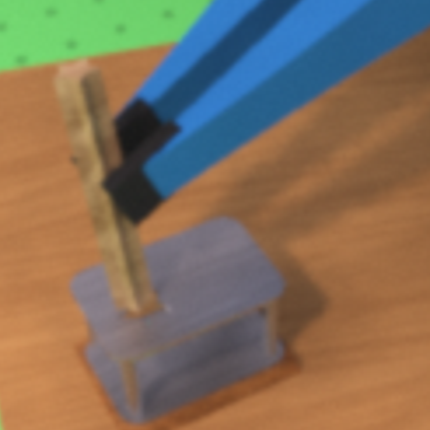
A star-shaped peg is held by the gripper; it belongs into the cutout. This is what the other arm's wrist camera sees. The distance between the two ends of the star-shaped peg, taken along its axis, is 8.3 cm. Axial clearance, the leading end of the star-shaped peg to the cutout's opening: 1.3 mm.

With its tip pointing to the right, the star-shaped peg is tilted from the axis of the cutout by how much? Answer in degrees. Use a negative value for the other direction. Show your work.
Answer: Tip at [134, 300]
50 mm back along its center line: [101, 172]
If it were straight, that would be at [115, 186]
The difference has a component of 11.8 px to the left
At about 3.46 px/mm, that's 11.8 / 3.46 = 3.4 mm
Its rear end leans asin(3.4 / 50) = 4° that way, so its tip points to the right
Answer: 4
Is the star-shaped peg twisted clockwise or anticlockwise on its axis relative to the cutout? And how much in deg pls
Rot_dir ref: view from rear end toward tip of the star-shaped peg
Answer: Hard to tell from this view: probably between 0° and 28° anticlockwise. A closer look or another angle would help.
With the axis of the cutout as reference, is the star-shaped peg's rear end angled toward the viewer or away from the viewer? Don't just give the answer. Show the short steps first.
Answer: Tip at [134, 300]
50 mm back along its center line: [101, 172]
If it were straight, that would be at [115, 186]
The difference has a component of 18.4 px away from the viewer
At about 2.31 px/mm, that's 18.4 / 2.31 = 8.0 mm
Its rear end leans asin(8.0 / 50) = 9° that way, so its tip points toward the viewer
Answer: Away
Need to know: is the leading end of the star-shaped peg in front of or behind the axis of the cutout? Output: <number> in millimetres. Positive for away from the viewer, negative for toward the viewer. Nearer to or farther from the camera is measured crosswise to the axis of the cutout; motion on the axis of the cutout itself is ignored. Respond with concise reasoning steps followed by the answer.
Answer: Tip at [134, 300], cutout at [144, 306]
Gap along the axis ≈ 1.3 mm
Pushed straight in, it lands at [134, 303]
Its miss has a component of 4.6 px away from the viewer
Scale that way ≈ 2.28 px/mm
Offset = 4.6 / 2.28 = 2.0 mm
Answer: 2.0
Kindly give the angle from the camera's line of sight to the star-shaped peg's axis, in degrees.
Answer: 51°
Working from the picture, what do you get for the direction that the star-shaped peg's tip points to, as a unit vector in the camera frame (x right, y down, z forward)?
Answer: [0.09, 0.71, 0.70]
